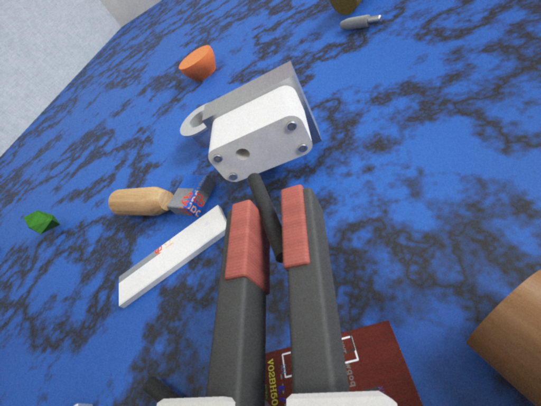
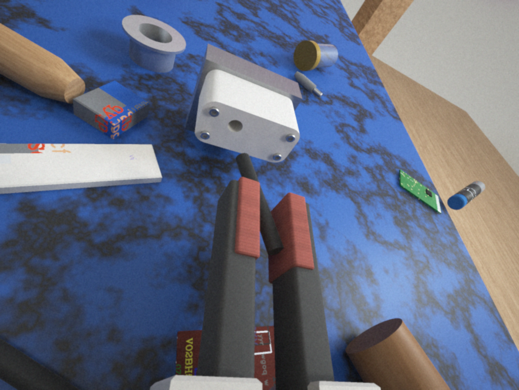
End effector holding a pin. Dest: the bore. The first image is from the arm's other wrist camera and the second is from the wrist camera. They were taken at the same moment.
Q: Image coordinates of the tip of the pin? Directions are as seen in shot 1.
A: x=253, y=178

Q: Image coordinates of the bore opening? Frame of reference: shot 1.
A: x=242, y=154

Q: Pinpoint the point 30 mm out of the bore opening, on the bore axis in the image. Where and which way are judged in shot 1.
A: x=242, y=196

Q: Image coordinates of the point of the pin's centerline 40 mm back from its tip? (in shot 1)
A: x=277, y=239

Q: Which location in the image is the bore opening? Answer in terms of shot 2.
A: x=235, y=126

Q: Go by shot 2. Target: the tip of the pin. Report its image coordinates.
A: x=242, y=157

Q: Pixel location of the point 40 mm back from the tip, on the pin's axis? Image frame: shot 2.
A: x=268, y=231

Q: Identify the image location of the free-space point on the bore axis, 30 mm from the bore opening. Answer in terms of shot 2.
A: x=235, y=170

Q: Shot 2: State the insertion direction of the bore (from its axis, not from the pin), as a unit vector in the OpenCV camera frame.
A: [-0.06, -0.79, 0.60]

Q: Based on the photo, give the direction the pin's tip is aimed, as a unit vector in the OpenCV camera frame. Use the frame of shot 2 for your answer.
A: [-0.30, -0.81, 0.51]

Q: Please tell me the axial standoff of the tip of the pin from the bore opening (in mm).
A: 18 mm

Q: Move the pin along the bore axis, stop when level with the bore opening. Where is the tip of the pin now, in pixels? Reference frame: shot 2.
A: x=241, y=133

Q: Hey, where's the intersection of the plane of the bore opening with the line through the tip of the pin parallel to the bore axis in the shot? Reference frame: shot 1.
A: x=253, y=154

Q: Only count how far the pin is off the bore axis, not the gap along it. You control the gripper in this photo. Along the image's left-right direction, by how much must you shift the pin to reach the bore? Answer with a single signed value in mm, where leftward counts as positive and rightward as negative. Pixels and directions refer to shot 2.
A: +3 mm

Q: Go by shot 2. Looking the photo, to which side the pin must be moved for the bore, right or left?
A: Left

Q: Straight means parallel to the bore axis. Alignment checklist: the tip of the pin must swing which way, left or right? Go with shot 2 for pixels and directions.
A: right

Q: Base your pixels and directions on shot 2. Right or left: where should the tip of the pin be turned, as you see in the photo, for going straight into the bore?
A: right

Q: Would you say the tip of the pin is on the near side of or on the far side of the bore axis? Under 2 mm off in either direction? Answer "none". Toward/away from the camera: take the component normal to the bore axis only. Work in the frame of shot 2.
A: far side

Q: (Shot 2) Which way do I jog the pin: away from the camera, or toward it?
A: toward

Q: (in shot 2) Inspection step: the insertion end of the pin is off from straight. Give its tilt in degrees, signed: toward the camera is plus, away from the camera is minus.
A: 4.4°
